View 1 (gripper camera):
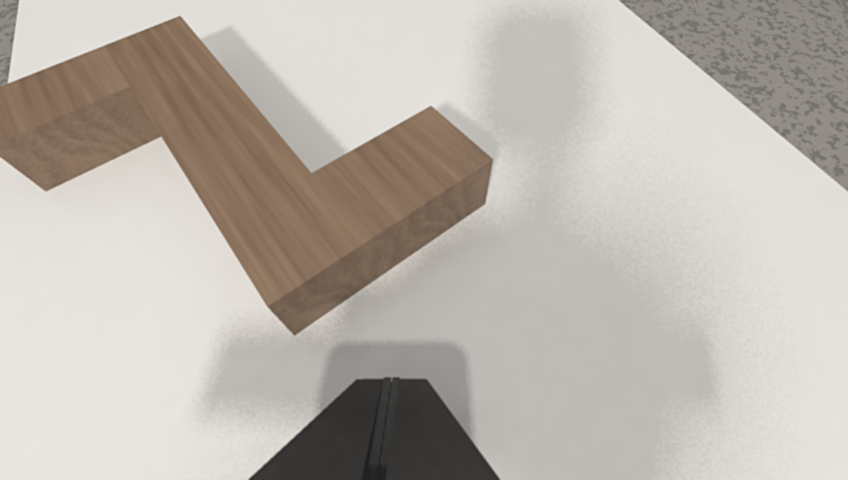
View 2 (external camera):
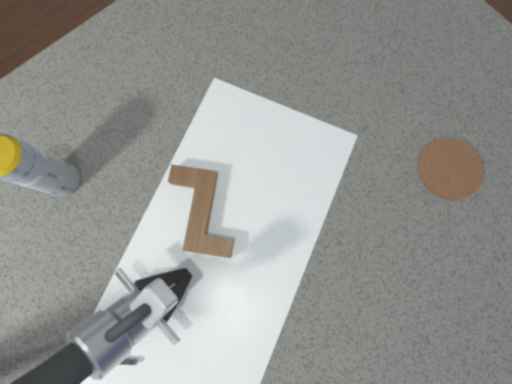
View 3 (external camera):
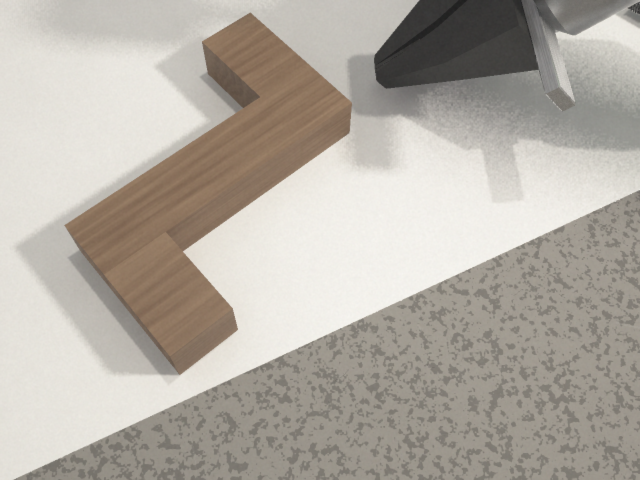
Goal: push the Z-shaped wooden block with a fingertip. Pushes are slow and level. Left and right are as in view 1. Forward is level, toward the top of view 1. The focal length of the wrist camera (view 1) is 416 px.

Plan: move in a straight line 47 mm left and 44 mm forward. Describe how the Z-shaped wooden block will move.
It slides, and turns clockwise by about 10° (seen from above).

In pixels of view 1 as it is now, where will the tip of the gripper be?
(238, 233)

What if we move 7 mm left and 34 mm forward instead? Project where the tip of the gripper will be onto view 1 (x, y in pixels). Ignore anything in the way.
(371, 261)

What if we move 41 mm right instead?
(566, 386)
